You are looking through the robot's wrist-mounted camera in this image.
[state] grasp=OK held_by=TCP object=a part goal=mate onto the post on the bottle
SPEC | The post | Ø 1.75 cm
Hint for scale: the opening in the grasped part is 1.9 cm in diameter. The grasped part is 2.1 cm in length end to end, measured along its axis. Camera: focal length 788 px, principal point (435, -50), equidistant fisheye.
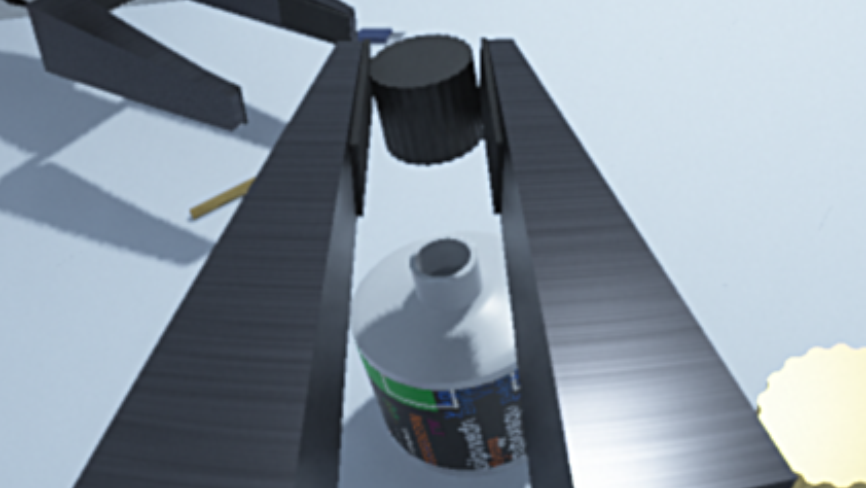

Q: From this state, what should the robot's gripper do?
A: Shift the part 4.4 mm to the left and 6.3 mm toward the viewer. Then guide it straight on.
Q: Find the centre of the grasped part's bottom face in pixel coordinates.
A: (435, 135)
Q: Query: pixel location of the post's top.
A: (443, 257)
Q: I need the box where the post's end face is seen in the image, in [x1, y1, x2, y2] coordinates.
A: [409, 234, 477, 281]
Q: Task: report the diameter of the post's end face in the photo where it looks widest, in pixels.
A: 69
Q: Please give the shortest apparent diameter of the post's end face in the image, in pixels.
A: 46
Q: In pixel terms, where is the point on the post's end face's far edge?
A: (438, 235)
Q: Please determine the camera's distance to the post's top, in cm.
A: 20.4 cm
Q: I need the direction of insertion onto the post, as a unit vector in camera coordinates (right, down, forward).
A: [0.16, 0.92, 0.36]
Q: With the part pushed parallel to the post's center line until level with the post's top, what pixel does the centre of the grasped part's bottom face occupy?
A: (456, 237)
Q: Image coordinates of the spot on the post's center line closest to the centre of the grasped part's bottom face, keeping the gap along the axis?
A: (419, 154)
